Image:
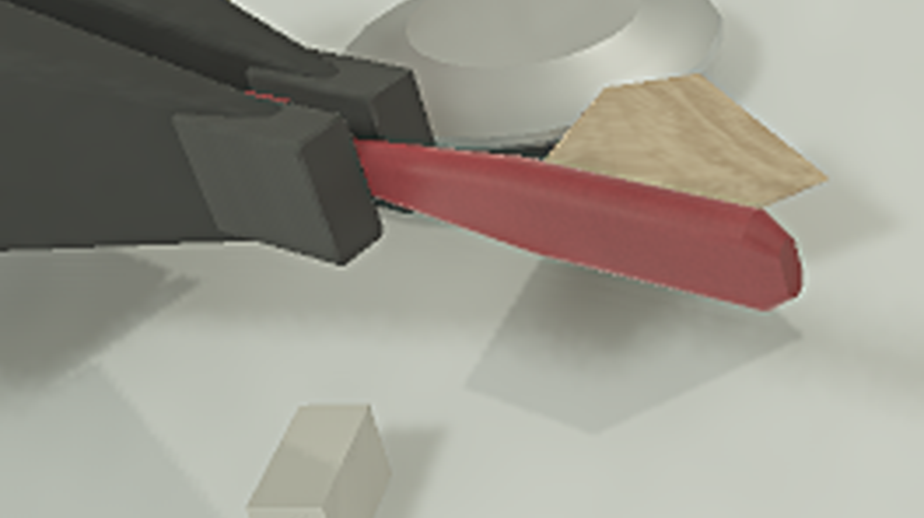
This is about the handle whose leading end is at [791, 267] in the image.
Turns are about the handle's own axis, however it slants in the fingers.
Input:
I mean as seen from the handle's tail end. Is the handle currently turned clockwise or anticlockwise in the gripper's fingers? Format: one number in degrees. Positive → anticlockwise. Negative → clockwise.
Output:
-7
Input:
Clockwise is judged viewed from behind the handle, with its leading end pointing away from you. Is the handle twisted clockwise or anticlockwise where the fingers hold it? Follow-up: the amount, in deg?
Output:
clockwise, 7 degrees
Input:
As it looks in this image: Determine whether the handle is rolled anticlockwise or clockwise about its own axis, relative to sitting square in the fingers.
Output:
anticlockwise
